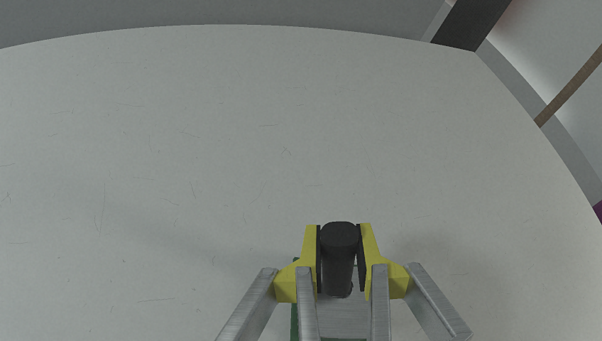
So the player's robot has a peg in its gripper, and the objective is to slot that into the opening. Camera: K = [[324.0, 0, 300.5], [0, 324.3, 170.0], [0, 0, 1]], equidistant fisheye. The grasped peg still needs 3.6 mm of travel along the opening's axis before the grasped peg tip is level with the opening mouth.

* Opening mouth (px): (338, 286)
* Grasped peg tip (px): (336, 286)
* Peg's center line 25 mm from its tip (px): (337, 272)
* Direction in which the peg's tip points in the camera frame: [0.08, 0.65, 0.76]
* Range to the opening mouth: 22.3 cm
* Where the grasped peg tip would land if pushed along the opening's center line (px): (334, 288)
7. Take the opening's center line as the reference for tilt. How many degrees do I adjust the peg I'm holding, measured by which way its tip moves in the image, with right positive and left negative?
-22°
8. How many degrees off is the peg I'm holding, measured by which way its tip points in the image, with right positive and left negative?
22°
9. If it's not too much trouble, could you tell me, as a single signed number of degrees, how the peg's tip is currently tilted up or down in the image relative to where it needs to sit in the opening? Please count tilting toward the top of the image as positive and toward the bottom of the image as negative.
-3°
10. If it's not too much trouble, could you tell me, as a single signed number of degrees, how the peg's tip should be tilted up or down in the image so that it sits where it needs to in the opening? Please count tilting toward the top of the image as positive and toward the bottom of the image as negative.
+3°
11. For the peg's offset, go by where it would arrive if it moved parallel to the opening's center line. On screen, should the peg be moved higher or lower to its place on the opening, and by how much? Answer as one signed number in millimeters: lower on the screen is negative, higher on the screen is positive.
+1.7 mm
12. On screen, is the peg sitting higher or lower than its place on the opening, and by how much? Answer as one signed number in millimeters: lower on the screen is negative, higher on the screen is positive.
-1.7 mm
